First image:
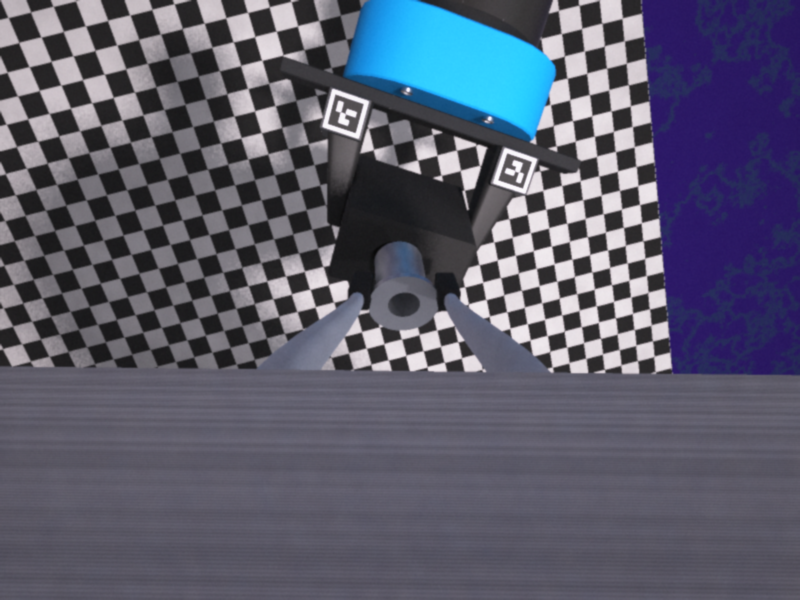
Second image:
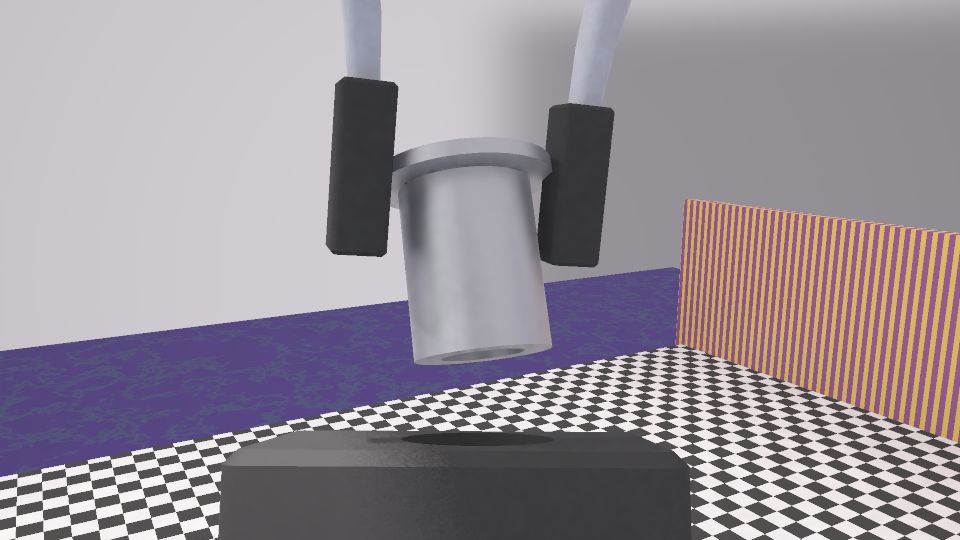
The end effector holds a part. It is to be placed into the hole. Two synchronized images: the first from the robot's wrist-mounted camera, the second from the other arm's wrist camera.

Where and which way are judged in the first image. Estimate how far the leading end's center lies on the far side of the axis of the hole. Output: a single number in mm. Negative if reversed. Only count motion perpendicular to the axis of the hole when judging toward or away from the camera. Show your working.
The first image: leading end at (398, 261), hole at (394, 264)
The second image: leading end at (483, 355), hole at (477, 438)
Let g be the gap along the axis, d the offset away from the first image's camera, and s the offset to the right in the first image
s ≈ 1.4 mm
In the first image it looks -1.3 mm out along the axis: 0.5 g + 0.86 d - 0.01 s = -1.3
In the second image it looks 10.6 mm out along the axis: 1.0 g + 0.08 d - 0.02 s = 10.6
Solving: g = 11.3 mm, d = -8.0 mm
So: -8.0
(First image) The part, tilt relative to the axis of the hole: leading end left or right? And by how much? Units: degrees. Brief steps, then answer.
Leading end at (398, 261)
20 mm back along its center line: (402, 295)
If it were straight, that would be at (397, 290)
The difference has a component of 5.5 px right
At about 2.87 px/mm, that's 5.5 / 2.87 = 1.9 mm
Its back end leans asin(1.9 / 20) = 5° that way, so its leading end points left
So: Left, 5°
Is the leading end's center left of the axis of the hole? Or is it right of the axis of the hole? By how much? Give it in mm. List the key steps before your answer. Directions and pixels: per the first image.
Leading end at (398, 261), hole at (394, 264)
Gap along the axis ≈ 11.4 mm
Pushed straight in, it lands at (398, 247)
Its miss has a component of 3.6 px right
Scale that way ≈ 2.47 px/mm
Offset = 3.6 / 2.47 = 1.5 mm
So: Right, 1.5 mm
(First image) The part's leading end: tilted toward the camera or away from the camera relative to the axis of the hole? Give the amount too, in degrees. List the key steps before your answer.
Leading end at (398, 261)
20 mm back along its center line: (402, 295)
If it were straight, that would be at (397, 290)
The difference has a component of 4.9 px away from the camera
At about 2.39 px/mm, that's 4.9 / 2.39 = 2.1 mm
Its back end leans asin(2.1 / 20) = 6° that way, so its leading end points toward the camera
So: Toward, 6°
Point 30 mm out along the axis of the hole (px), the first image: (392, 307)
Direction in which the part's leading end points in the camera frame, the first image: [-0.08, -0.65, 0.76]
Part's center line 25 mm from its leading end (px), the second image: (462, 173)
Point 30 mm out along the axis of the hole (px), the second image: (478, 226)
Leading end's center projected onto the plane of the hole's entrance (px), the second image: (483, 444)
